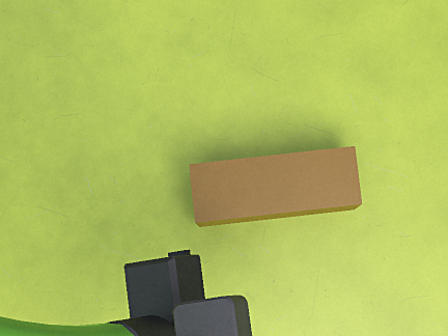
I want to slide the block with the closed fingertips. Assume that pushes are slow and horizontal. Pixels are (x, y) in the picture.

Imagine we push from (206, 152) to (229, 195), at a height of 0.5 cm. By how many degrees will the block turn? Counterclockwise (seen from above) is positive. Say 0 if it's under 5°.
23

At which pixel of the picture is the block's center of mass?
(274, 187)

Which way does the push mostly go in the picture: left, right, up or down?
down
